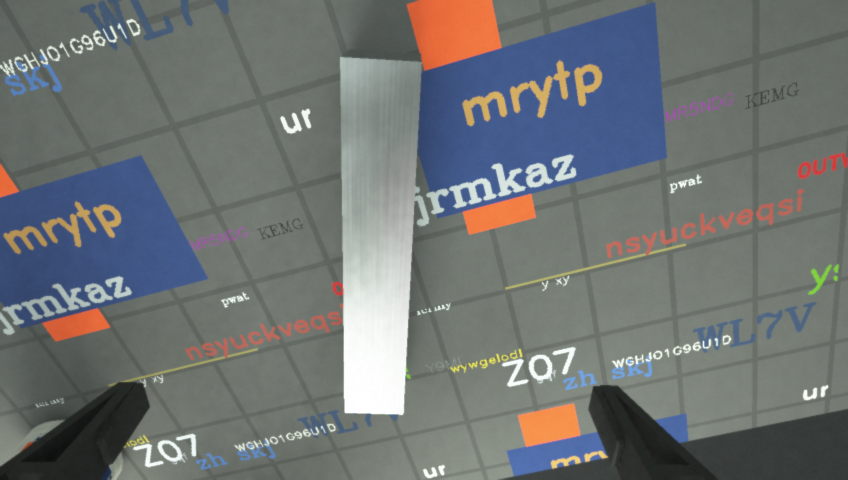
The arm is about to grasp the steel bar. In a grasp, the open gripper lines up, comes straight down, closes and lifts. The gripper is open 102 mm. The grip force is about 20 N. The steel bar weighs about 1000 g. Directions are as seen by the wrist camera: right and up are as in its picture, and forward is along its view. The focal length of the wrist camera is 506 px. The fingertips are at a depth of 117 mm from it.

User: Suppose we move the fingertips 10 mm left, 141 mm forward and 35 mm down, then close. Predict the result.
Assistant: It swings in the fingers, since they grip too far from its center of mass.
